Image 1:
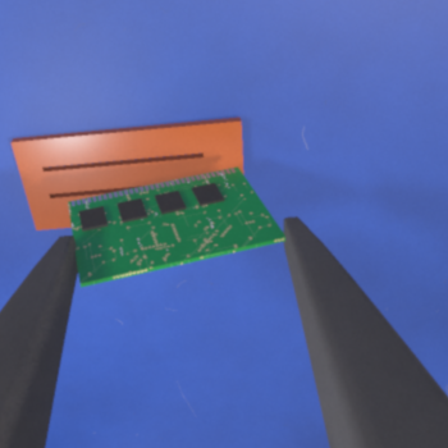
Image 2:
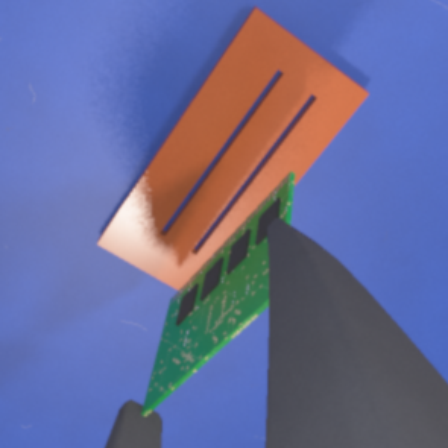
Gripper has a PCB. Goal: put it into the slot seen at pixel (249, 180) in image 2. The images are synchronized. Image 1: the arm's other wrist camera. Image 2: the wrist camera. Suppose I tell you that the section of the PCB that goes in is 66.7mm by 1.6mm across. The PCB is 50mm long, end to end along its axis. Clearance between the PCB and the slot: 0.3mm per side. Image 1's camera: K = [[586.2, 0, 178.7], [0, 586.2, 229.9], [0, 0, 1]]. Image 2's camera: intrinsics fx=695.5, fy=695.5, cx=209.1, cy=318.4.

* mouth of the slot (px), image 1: [122, 162]
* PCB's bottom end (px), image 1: [154, 185]
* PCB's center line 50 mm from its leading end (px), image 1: [186, 261]
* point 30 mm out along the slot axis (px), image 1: [116, 200]
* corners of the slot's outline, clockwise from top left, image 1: [43, 167], [201, 152], [202, 157], [44, 171]
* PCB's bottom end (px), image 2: [226, 242]
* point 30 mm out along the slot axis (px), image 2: [254, 221]
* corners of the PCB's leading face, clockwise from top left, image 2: [288, 173], [292, 176], [176, 299], [172, 297]
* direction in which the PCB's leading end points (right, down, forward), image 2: [0.14, -0.71, 0.69]
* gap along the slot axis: 21.3 mm
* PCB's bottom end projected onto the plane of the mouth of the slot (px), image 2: [225, 212]
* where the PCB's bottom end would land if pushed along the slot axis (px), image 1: [156, 159]
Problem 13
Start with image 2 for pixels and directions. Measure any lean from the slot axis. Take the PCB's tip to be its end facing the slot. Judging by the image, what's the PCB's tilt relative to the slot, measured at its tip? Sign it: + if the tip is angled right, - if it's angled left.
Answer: 9°
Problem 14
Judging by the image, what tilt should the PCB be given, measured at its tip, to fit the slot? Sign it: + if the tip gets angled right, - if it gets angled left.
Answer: -9°
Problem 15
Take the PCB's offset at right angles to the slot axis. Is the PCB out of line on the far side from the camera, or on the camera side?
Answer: On the far side from the camera, 10.9 mm.
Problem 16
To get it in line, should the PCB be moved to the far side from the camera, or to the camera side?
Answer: To the camera side, 10.9 mm.
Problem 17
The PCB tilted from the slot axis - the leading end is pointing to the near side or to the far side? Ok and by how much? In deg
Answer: near side, 10 deg
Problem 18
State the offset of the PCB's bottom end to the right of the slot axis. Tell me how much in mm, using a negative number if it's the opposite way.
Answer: -9.0
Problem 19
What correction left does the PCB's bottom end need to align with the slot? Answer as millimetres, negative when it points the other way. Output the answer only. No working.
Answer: -9.0
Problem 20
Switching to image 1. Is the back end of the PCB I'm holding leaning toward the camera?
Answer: Yes.
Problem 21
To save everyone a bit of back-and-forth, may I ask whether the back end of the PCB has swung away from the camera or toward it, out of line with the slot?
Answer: Toward
